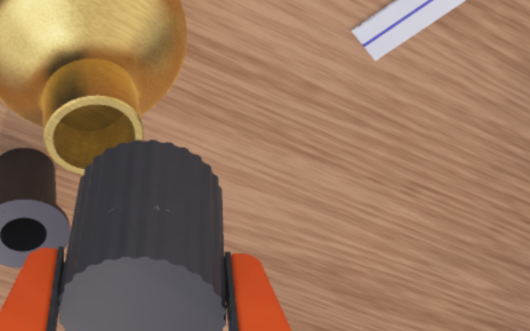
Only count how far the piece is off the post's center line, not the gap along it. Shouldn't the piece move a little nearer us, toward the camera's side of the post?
No
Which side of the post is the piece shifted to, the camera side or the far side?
The camera side, 7.6 mm.
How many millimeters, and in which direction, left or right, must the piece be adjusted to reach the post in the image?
9.1 mm, left
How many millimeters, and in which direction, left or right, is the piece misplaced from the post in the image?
9.1 mm, right
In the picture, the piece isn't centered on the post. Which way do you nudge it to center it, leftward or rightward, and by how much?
Leftward, 9.1 mm
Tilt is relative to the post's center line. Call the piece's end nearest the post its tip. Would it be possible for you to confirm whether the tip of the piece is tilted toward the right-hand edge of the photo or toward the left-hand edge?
It is tilted toward the right-hand edge.
